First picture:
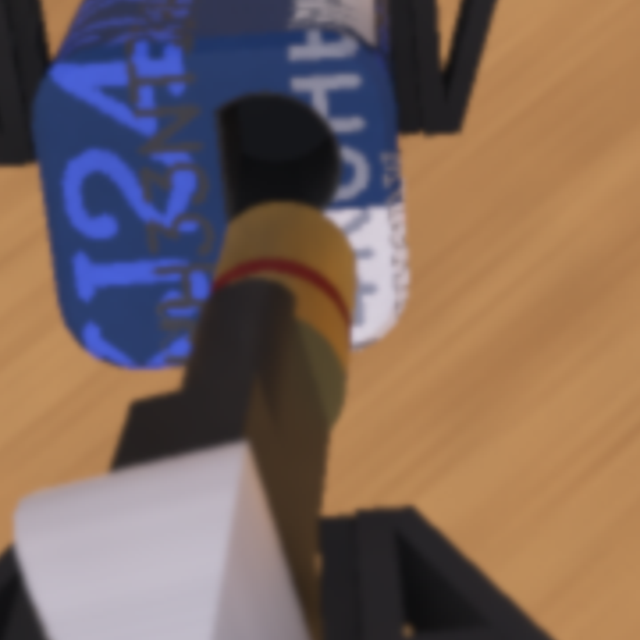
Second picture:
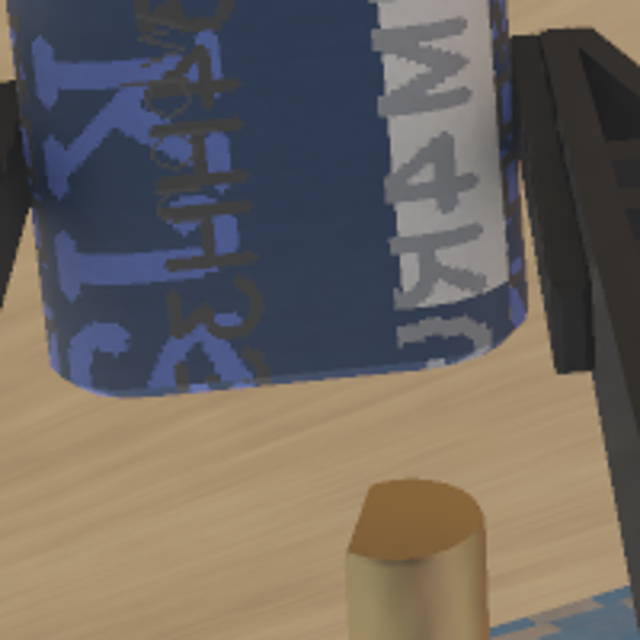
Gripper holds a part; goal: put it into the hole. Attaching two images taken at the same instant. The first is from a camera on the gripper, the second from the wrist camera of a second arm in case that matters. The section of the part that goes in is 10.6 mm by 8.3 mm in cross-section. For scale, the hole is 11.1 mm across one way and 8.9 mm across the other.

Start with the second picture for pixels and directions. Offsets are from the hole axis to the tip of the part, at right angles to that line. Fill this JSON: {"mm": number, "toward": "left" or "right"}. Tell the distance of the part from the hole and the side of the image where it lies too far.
{"mm": 1.7, "toward": "right"}

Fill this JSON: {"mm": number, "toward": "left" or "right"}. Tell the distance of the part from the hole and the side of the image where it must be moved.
{"mm": 1.7, "toward": "left"}

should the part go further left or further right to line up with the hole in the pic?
further left

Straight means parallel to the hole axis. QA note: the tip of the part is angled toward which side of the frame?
Right

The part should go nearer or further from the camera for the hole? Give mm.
Nearer, 3.0 mm.

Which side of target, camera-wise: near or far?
Far.
